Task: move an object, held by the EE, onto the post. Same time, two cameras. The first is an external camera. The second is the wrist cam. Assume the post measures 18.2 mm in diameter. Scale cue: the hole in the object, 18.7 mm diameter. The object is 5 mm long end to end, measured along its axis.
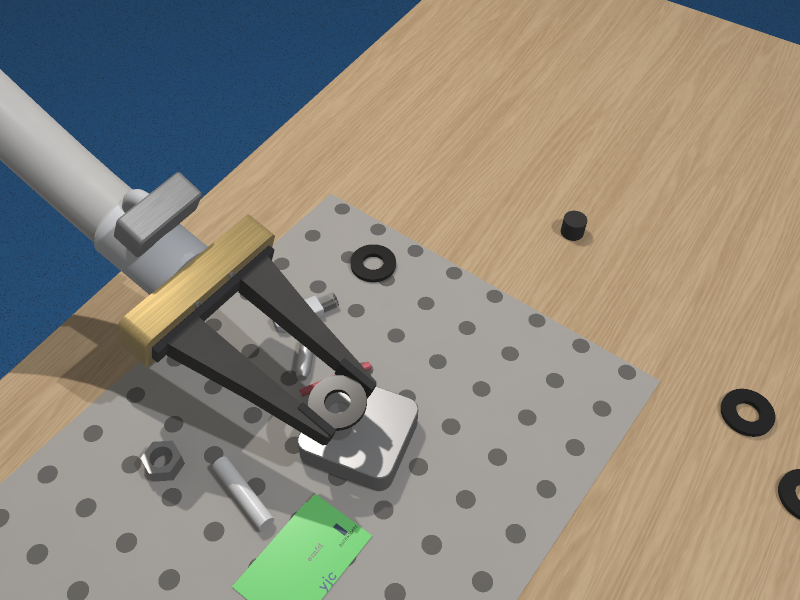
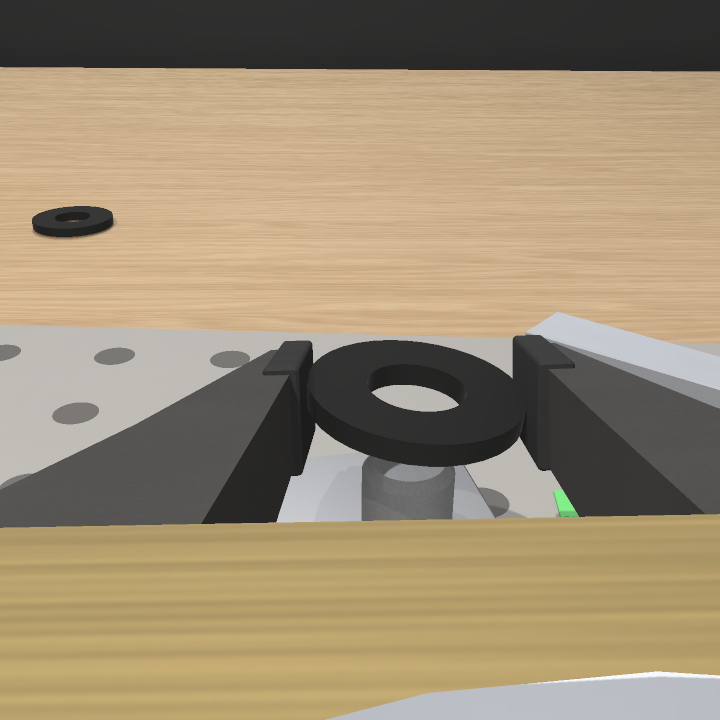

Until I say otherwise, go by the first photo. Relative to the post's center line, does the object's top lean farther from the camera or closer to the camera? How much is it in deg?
closer, 4°

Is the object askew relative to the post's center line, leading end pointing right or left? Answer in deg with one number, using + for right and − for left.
3

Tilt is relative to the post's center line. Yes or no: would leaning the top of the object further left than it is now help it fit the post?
no

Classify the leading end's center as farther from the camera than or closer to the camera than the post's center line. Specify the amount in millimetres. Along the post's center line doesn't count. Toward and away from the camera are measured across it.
closer, 1 mm

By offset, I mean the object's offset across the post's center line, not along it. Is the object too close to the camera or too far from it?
Too close
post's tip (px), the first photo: (338, 411)
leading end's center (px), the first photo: (337, 404)
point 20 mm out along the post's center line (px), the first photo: (337, 396)
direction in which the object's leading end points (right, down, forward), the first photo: [0.03, 0.55, 0.84]
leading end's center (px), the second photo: (413, 408)
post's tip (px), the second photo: (408, 461)
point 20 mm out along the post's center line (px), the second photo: (412, 368)
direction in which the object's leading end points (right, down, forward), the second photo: [-0.10, 0.89, 0.44]
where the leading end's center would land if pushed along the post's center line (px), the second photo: (411, 459)
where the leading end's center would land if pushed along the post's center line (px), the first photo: (338, 412)
